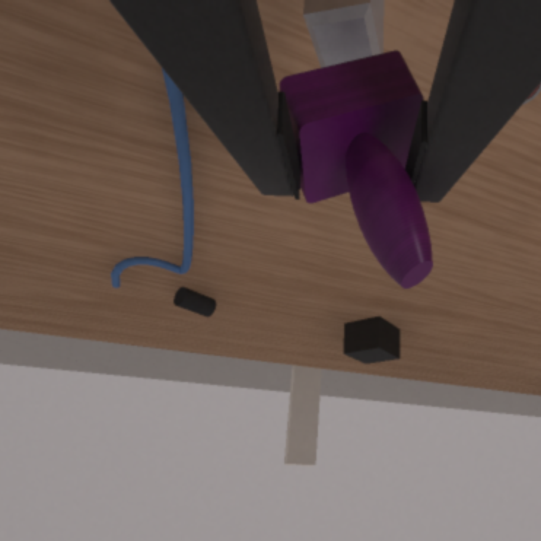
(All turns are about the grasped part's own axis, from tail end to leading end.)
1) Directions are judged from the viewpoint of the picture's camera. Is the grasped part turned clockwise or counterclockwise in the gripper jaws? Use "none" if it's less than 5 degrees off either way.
none

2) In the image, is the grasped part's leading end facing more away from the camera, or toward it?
Away

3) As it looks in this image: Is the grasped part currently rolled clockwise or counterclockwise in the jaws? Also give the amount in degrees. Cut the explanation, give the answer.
2 degrees clockwise

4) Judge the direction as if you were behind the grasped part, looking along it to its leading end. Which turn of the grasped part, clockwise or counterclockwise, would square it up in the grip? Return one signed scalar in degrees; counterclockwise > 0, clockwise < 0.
2
